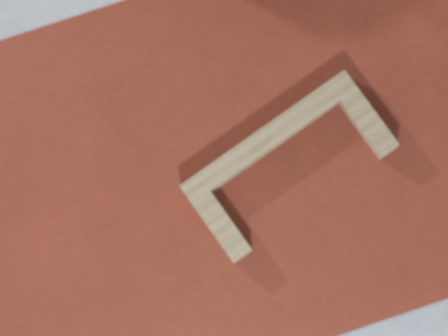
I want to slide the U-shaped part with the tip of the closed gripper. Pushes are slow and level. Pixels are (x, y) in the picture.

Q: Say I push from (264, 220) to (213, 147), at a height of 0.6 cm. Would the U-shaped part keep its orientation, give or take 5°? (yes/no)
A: no
